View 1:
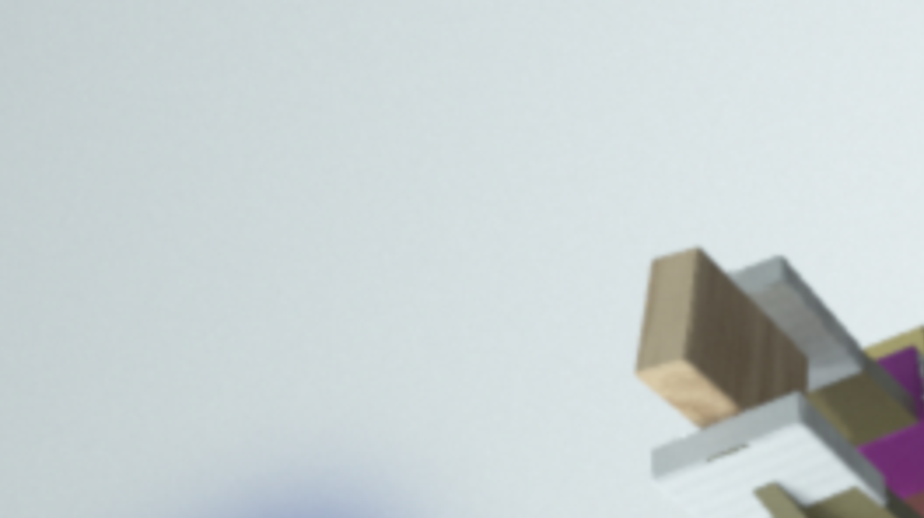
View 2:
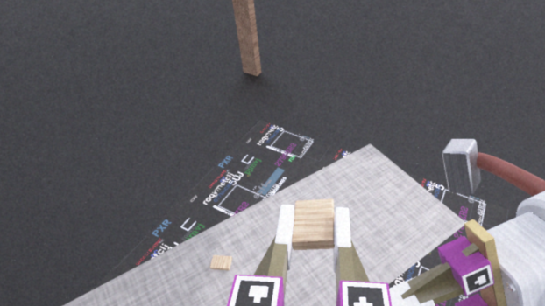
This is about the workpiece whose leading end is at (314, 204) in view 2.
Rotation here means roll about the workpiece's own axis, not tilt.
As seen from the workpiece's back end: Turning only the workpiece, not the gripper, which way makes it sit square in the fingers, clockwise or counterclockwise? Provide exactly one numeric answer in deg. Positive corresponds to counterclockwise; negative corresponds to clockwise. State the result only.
-8.4
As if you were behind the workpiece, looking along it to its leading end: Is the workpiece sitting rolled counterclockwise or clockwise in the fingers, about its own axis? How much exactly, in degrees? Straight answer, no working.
Counterclockwise, 8.4°
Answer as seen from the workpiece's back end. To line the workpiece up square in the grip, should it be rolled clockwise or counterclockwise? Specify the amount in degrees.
Clockwise, 8.4°
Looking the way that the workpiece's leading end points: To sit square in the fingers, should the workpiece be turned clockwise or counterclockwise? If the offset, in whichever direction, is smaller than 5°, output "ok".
Clockwise
